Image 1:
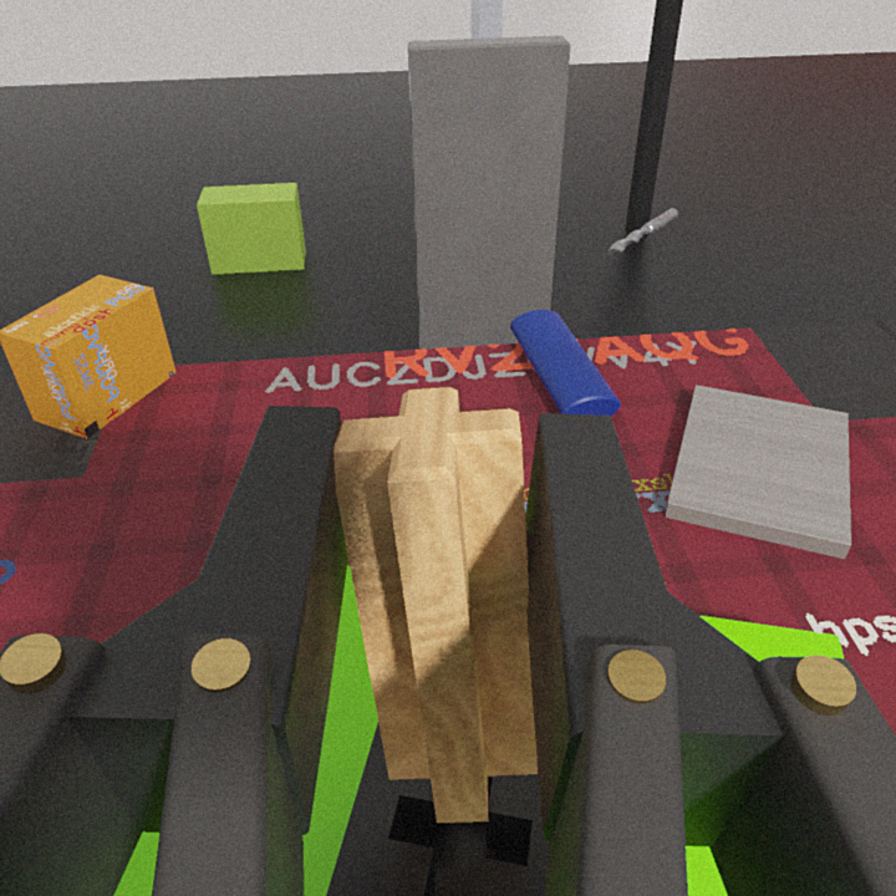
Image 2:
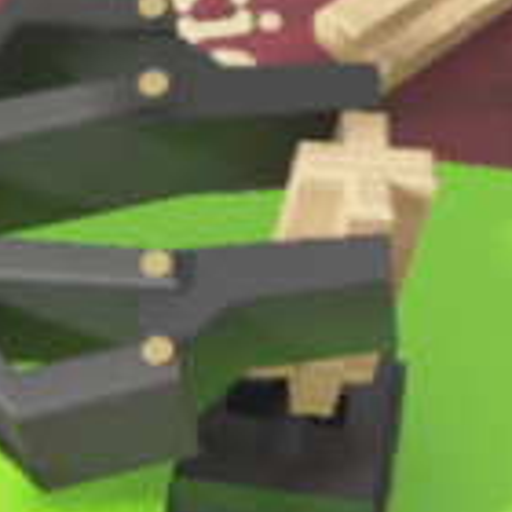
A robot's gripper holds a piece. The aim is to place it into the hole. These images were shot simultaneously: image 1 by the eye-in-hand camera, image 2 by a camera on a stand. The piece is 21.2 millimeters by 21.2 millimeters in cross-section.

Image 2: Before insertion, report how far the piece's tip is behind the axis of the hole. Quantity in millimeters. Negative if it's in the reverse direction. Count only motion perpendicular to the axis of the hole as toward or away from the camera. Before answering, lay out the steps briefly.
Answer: Image 2: tip at (307,365), hole at (287,403)
Image 1: tip at (463,761), hole at (460,829)
Let g be the gap along the axis, d the offset away from image 2's camera, and s the offset to the right in image 2
s ≈ 3.5 mm
In image 2 it looks 6.5 mm out along the axis: 0.5 g + 0.87 d - 0.01 s = 6.5
In image 1 it looks 0.5 mm across the axis (right is positive): -1.0 d + 0.05 s = 0.5
Solving: g = 13.6 mm, d = -0.3 mm
So: -0.3

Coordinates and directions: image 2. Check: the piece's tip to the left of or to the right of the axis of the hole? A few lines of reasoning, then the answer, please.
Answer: Tip at (307,365), hole at (287,403)
Gap along the axis ≈ 13.7 mm
Pushed straight in, it lands at (306,405)
Its miss has a component of 19.6 px to the right
Scale that way ≈ 5.69 px/mm
Offset = 19.6 / 5.69 = 3.4 mm
So: Right

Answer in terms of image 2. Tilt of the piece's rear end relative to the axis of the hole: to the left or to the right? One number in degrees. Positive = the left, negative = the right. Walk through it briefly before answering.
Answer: Tip at (307,365)
50 mm back along its center line: (362,183)
If it were straight, that would be at (309,202)
The difference has a component of 53.0 px to the right
At about 6.41 px/mm, that's 53.0 / 6.41 = 8.3 mm
Its rear end leans asin(8.3 / 50) = 10° that way, so its tip points to the left
So: -10

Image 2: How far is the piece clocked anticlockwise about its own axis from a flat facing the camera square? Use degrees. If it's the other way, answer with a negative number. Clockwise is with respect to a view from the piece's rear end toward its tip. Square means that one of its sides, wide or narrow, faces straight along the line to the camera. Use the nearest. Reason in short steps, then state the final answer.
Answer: Across its tip, its midline runs from (251,362) to (362,369)
Square to the camera, that would run from (253,349) to (360,381)
So it's rolled about 16° anticlockwise
So: 16

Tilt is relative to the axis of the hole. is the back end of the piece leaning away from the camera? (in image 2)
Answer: yes

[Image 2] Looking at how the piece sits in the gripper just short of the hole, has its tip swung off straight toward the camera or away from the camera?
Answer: Its tip has swung 5° toward the camera.

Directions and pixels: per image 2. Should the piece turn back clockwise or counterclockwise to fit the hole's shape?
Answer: clockwise

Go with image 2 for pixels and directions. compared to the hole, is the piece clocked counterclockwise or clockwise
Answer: counterclockwise

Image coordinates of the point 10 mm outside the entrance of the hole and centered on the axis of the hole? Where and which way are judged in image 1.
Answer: (460,796)

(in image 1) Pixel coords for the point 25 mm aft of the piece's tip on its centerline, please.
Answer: (448,631)

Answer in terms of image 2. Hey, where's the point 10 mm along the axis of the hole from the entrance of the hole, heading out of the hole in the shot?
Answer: (287,375)

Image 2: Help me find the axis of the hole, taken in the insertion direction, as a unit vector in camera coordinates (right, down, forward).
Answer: [0.01, 0.51, 0.86]

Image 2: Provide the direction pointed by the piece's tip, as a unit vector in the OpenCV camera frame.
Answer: [-0.16, 0.57, 0.81]

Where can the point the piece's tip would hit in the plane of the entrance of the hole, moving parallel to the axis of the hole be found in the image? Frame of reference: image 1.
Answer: (463,807)

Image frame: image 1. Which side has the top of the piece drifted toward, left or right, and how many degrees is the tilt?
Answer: Left, 4°

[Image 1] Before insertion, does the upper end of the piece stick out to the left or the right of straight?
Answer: left
